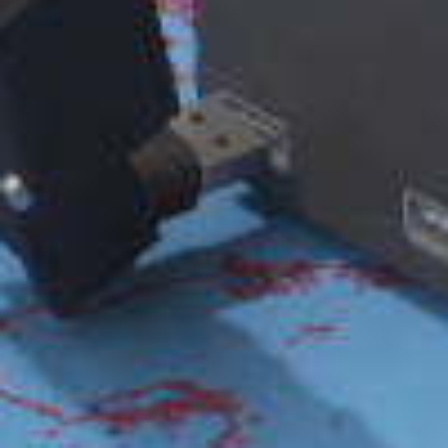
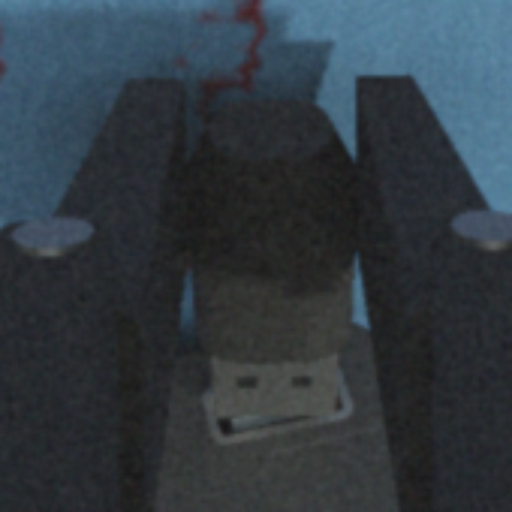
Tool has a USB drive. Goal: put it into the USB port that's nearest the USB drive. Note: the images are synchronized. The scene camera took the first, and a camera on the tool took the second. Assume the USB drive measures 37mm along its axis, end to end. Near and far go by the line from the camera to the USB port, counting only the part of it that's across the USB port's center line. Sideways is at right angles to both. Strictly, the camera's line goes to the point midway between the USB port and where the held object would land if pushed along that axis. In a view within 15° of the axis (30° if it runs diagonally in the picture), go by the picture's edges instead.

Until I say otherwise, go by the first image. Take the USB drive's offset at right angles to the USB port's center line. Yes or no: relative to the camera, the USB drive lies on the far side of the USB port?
No

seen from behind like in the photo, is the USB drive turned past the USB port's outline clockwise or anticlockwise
clockwise
